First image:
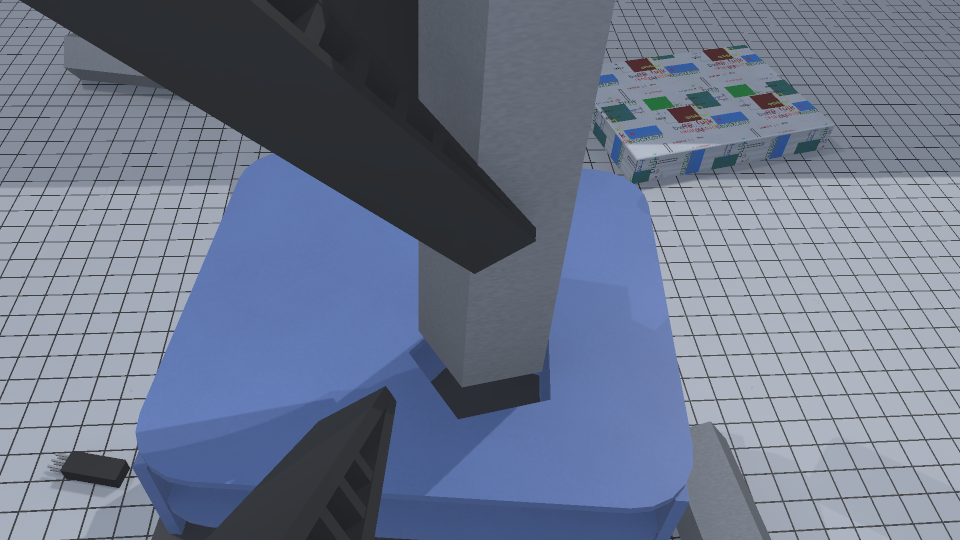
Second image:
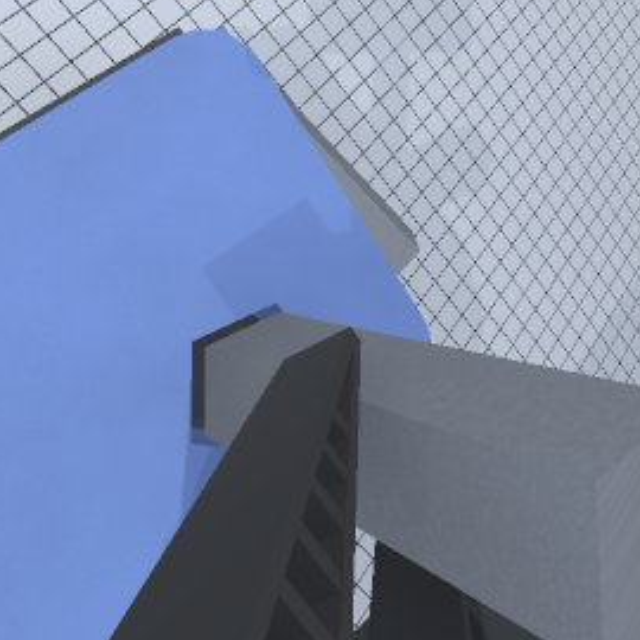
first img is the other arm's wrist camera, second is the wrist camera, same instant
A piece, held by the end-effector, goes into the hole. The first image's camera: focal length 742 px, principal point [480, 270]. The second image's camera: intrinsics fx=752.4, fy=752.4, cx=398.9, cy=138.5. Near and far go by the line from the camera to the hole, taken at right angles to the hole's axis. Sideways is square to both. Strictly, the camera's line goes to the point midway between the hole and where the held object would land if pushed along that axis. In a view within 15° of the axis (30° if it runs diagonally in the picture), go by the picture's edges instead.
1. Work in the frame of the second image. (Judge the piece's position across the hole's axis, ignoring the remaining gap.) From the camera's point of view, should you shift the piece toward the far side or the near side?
The far side
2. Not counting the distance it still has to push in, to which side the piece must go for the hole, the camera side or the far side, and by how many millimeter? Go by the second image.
To the far side, 1.7 mm.
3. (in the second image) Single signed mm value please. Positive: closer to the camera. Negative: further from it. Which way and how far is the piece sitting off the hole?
1.7
